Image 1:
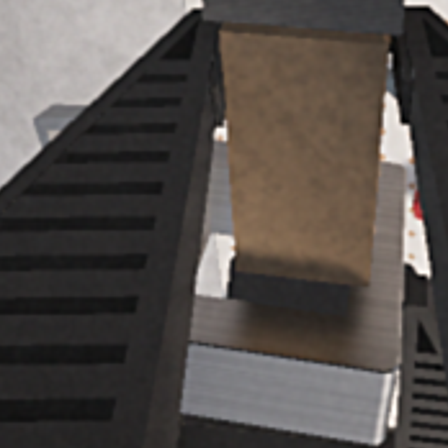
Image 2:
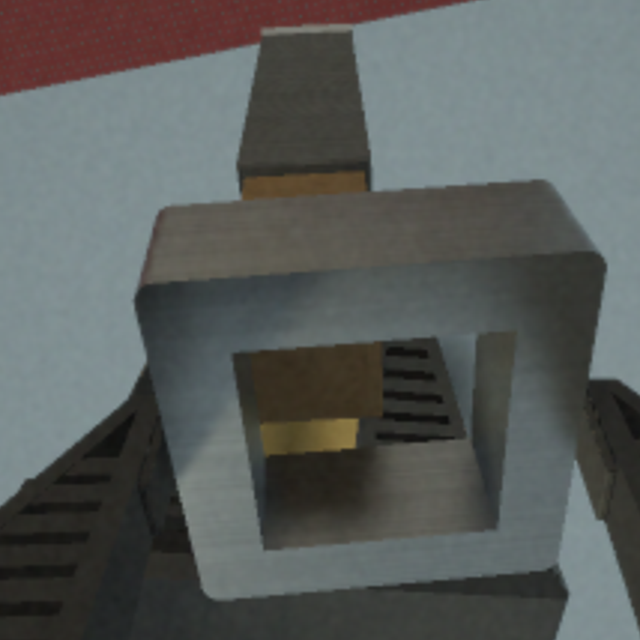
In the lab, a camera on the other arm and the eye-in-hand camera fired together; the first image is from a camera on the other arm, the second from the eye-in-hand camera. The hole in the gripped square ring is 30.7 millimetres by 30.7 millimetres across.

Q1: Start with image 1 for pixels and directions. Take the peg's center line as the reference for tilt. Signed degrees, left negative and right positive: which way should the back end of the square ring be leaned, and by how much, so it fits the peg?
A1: +2°
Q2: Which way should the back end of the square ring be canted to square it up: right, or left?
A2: It should be canted right.
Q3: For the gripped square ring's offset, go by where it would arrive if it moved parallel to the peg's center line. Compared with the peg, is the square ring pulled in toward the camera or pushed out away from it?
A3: Pushed out
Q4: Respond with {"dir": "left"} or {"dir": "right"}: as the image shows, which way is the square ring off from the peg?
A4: {"dir": "left"}
